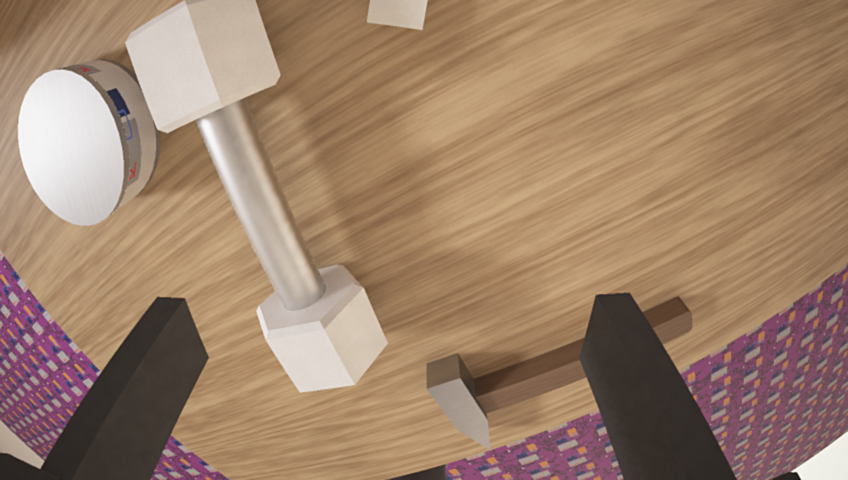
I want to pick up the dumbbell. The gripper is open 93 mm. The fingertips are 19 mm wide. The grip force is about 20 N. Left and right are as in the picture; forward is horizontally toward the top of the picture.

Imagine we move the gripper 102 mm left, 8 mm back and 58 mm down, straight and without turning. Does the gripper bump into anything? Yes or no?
No

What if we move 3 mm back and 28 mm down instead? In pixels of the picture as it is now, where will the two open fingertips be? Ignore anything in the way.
[239, 273] and [553, 269]
